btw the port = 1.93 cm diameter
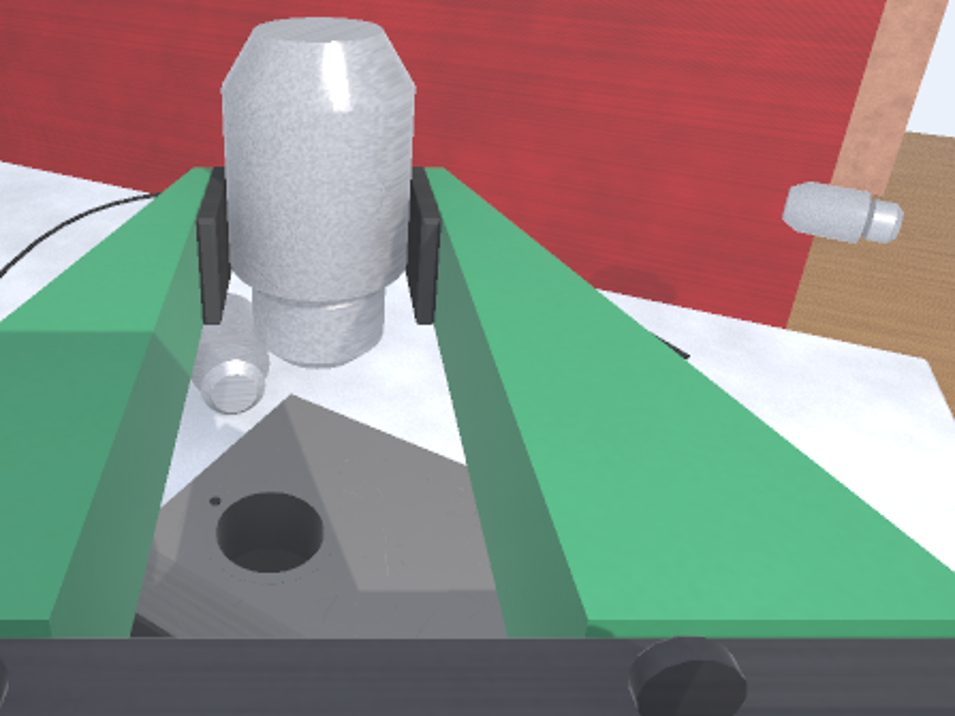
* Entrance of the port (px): [270, 530]
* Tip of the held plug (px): [318, 343]
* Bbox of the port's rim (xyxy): [215, 492, 323, 573]
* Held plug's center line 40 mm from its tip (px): [318, 71]
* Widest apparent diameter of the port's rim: 108 px
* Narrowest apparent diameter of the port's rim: 81 px
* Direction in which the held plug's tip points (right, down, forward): [0.00, 0.91, 0.41]
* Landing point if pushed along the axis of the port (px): [308, 573]
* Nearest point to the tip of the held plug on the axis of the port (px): [273, 309]

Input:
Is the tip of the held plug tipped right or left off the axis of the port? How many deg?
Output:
Right, 2°

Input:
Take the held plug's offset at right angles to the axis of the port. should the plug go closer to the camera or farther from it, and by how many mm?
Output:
farther from the camera, 9.5 mm

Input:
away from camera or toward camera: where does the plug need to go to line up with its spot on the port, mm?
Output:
away from camera, 9.5 mm

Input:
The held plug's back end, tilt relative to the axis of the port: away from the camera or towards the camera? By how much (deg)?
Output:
Towards, 1°

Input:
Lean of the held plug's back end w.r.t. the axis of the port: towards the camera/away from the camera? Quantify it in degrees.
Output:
Towards, 1°

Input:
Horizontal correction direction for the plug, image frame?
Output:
left

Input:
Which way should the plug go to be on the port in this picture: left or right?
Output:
left
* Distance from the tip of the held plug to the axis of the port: 11.7 mm
